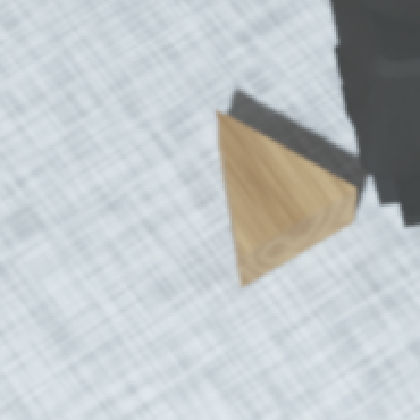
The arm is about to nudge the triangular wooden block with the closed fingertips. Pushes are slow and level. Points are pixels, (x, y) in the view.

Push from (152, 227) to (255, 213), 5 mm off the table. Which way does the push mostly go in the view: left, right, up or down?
right

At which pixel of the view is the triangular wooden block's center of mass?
(270, 201)

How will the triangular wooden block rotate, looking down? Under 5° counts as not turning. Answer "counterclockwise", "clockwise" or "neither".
neither
